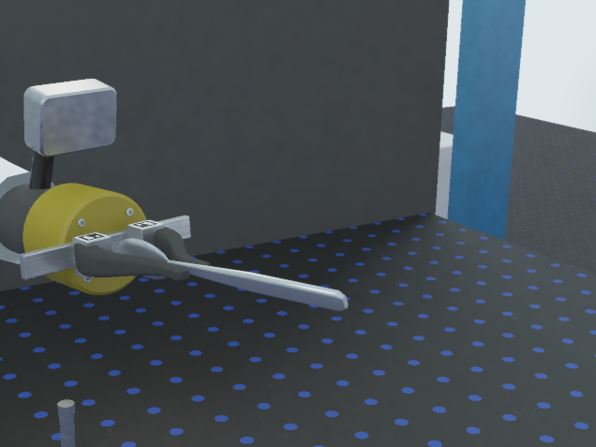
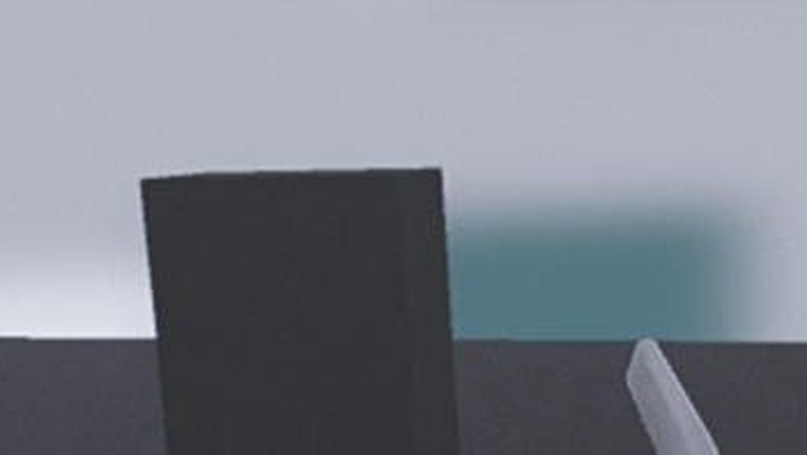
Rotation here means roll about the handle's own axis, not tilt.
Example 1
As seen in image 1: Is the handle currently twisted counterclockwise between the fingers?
Yes
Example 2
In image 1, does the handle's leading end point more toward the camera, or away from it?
Toward
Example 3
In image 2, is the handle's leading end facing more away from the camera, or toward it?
Away
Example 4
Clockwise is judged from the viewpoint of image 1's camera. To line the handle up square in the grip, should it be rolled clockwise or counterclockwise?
Clockwise
